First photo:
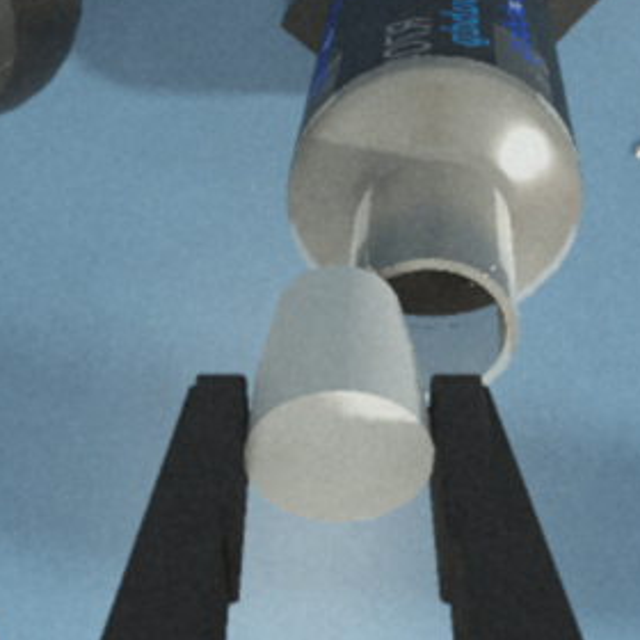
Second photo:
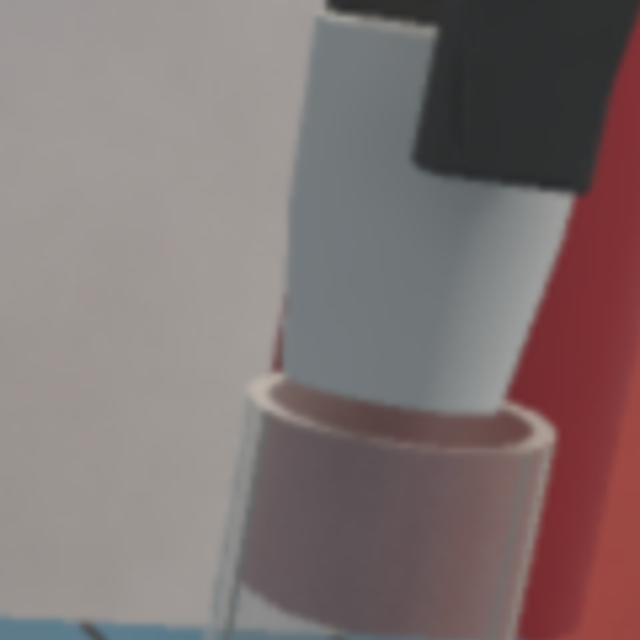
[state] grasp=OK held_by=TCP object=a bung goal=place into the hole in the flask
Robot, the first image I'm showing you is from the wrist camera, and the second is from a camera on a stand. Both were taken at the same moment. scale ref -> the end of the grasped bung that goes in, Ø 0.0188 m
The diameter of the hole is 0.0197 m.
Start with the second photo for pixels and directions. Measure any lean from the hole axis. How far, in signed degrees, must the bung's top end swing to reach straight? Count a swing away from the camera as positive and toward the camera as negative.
-6°
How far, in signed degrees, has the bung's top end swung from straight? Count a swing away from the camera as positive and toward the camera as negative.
+6°
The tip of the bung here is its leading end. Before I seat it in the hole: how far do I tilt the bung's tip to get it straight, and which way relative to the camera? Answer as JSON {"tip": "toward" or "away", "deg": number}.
{"tip": "away", "deg": 6}
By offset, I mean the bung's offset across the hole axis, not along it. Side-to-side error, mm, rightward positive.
-1.0 mm
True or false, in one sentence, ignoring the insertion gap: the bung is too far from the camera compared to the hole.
False, it is not too far from the camera.
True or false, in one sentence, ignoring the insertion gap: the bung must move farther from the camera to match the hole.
True, it must move farther from the camera.
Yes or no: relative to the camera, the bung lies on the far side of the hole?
No
